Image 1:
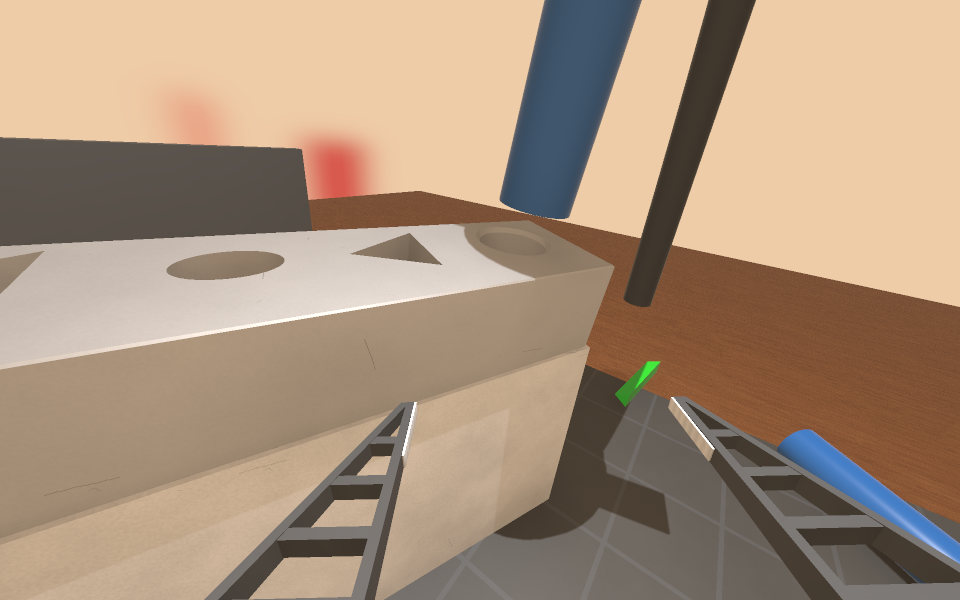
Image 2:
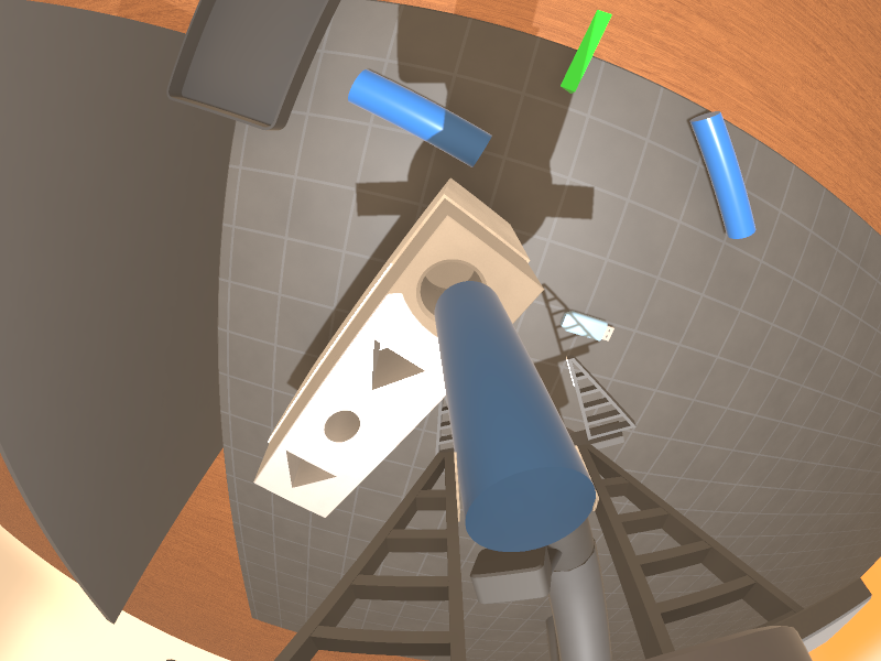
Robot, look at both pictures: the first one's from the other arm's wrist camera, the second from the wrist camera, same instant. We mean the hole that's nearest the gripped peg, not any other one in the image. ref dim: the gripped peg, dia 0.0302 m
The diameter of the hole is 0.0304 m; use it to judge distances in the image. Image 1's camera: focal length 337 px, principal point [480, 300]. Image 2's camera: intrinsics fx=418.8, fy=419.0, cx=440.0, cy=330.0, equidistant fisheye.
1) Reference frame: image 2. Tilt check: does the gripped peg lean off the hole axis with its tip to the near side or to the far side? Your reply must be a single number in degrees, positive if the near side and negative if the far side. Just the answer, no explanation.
-2

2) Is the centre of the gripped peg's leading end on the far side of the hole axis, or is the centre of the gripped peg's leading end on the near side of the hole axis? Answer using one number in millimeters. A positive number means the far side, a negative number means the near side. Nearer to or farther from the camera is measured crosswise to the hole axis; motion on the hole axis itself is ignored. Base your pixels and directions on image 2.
+3.2

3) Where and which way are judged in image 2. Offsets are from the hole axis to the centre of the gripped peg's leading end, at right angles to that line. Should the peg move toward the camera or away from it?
toward

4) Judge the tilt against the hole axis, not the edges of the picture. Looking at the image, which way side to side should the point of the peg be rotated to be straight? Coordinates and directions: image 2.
Right

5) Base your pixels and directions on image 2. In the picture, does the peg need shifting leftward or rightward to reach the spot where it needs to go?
It needs shifting leftward.

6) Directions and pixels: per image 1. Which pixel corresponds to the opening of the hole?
[513, 240]

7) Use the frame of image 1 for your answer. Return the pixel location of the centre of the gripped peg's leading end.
[534, 206]

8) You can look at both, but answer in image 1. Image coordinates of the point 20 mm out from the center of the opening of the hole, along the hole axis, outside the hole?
[522, 195]

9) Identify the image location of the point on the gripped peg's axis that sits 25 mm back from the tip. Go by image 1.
[552, 142]

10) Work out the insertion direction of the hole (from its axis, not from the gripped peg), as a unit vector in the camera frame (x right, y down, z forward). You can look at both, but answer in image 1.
[-0.14, 0.86, 0.50]

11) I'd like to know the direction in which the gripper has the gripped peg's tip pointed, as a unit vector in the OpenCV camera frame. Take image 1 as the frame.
[-0.20, 0.86, 0.48]

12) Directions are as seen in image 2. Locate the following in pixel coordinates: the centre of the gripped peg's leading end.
[468, 313]

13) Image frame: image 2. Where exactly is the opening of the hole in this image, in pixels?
[452, 293]

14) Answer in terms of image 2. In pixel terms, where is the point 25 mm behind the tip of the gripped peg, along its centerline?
[476, 338]

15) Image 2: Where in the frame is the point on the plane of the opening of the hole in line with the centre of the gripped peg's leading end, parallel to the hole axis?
[465, 297]

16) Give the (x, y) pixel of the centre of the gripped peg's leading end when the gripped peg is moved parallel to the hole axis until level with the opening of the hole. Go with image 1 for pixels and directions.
[525, 245]

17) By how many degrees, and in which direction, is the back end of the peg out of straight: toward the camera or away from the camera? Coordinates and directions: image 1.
2°, away from the camera

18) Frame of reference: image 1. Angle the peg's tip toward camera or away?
away
